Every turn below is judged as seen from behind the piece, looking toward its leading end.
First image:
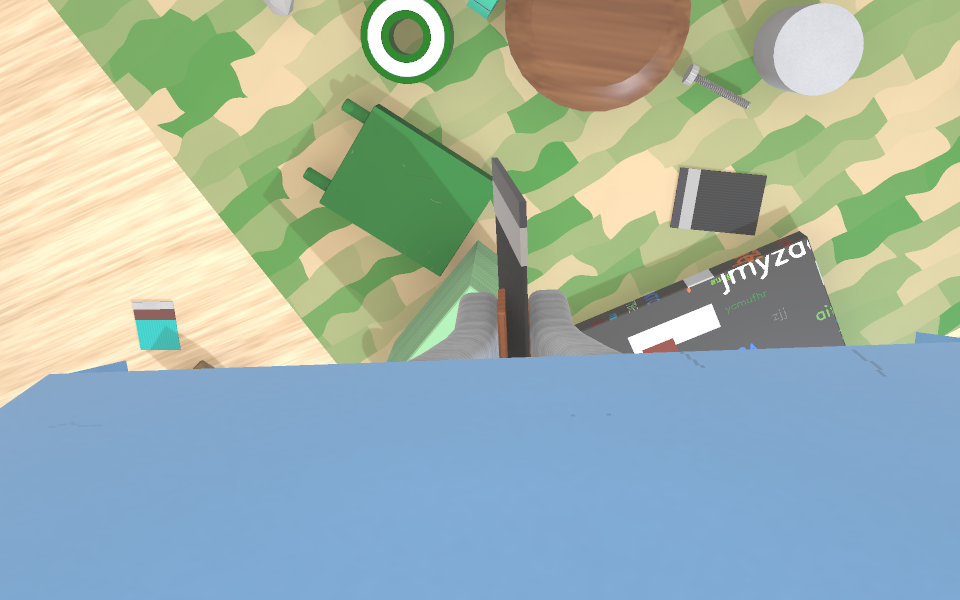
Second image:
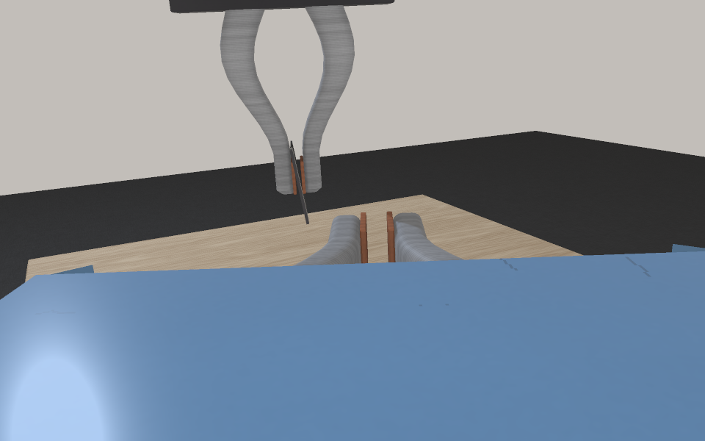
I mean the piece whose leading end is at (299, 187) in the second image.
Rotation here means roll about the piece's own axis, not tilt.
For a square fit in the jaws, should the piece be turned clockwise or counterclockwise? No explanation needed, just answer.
Counterclockwise
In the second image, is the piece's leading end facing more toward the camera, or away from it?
Toward
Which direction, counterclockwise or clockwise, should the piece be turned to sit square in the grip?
Counterclockwise
